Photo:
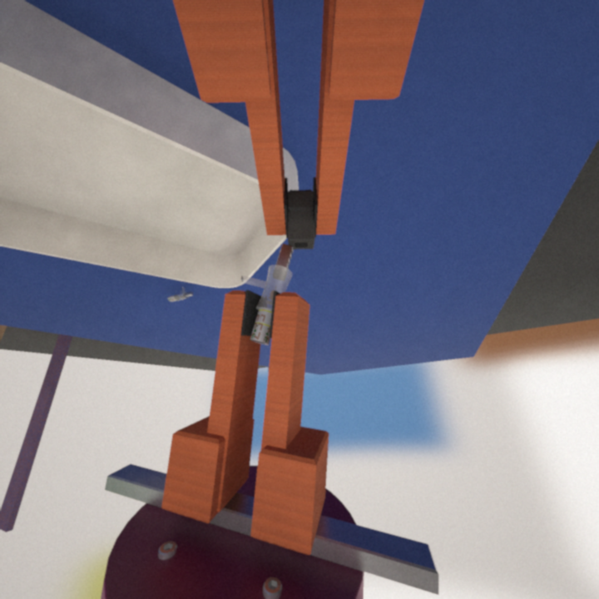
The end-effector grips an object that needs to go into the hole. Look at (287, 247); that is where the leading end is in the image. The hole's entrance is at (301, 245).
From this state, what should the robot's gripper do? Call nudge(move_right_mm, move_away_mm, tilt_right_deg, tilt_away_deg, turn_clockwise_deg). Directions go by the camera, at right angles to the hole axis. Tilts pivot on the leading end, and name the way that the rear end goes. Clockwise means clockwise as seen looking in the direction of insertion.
nudge(5.9, 0.0, 15, 7, -3)
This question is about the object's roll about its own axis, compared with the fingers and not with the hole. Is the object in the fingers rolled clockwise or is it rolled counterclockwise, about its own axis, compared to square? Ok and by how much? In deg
Unclear from this view: probably between 52.0° clockwise and 12.0° clockwise. A closer look or another angle would help.
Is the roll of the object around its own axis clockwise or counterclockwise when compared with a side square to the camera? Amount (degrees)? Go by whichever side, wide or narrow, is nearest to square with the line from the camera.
Unclear from this view: probably between 17.0° clockwise and 22.0° counterclockwise. I'd look again from closer, or from another side.
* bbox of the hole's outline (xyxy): [294, 242, 308, 247]
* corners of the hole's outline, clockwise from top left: (294, 242), (308, 242), (307, 247), (294, 247)
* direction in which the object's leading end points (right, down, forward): [0.25, -0.93, 0.27]
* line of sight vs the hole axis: 68.9°
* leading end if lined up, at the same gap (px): (301, 247)
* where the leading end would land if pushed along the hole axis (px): (287, 245)
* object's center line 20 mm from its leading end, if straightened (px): (288, 291)
